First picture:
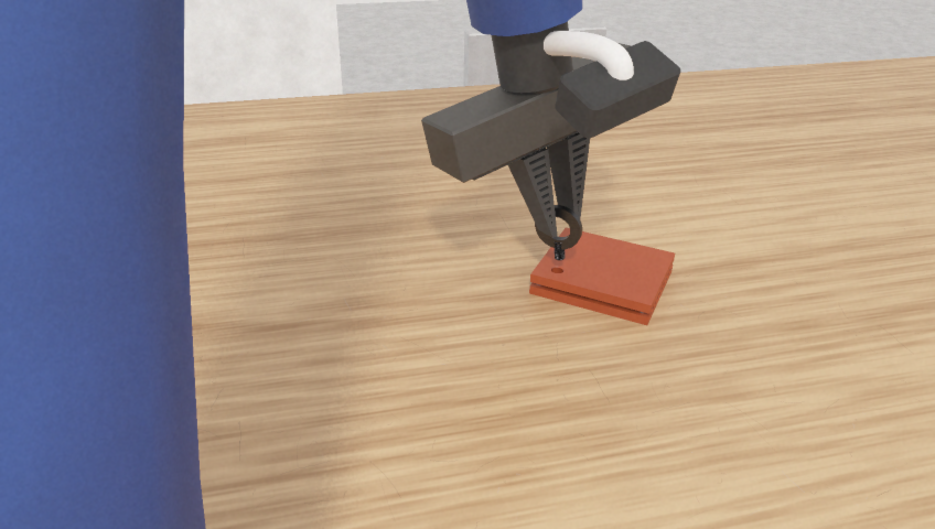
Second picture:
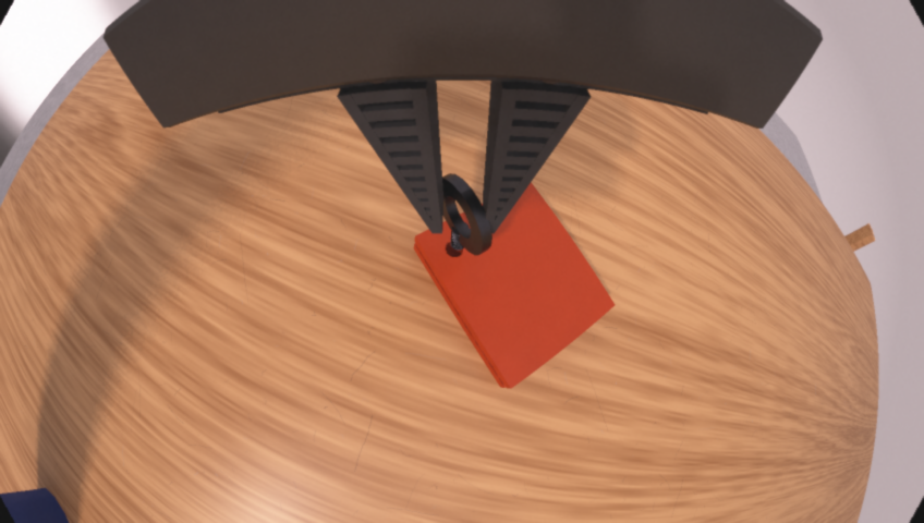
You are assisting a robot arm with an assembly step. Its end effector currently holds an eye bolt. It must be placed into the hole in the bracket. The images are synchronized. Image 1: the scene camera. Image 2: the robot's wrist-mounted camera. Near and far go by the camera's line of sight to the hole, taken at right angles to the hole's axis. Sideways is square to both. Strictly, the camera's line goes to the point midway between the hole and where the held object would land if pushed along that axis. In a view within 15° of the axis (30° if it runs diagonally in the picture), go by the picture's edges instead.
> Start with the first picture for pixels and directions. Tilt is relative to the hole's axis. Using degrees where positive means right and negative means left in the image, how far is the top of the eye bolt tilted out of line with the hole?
-6.5°

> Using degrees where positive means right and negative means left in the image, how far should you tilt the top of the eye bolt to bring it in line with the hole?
6.5°

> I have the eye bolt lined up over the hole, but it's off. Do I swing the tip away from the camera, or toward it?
Toward the camera.

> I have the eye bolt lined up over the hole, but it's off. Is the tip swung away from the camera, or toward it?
Away from the camera.

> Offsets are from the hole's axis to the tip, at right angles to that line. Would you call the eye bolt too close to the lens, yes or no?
Yes

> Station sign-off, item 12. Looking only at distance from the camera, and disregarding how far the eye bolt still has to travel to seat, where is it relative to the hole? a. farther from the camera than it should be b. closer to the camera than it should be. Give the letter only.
b

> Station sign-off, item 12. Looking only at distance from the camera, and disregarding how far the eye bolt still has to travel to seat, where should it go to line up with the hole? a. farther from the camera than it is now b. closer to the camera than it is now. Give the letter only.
a

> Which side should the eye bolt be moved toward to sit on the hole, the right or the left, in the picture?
left
